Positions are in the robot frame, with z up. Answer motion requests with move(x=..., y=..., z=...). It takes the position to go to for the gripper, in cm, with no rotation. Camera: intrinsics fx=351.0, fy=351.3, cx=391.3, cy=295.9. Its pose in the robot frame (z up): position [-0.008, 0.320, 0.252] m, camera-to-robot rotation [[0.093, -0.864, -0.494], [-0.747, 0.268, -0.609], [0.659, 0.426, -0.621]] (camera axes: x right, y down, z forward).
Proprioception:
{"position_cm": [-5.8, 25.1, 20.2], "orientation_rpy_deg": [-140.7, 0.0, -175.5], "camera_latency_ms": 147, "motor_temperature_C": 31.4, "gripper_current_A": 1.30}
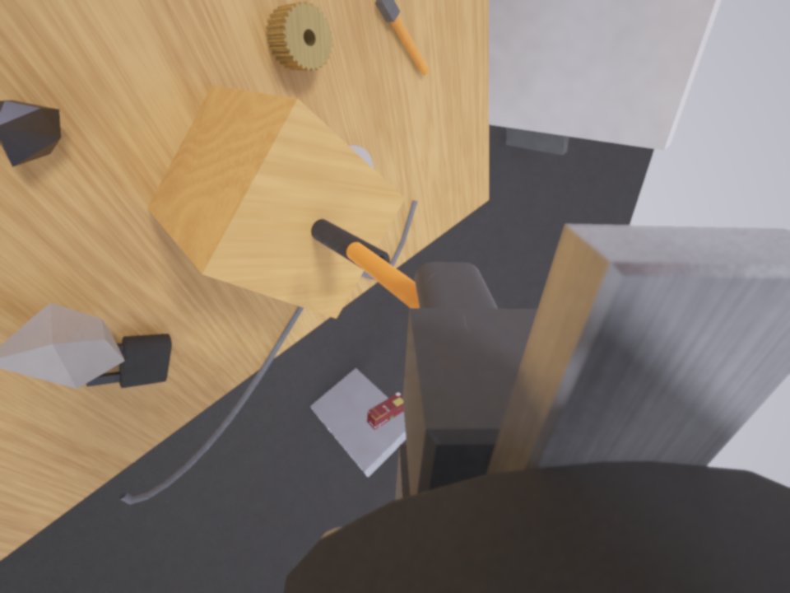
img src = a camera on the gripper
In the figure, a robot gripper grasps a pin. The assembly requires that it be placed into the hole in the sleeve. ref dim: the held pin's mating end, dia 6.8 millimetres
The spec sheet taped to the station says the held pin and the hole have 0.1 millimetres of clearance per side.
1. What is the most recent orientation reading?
[-140.7, 0.0, -175.5]
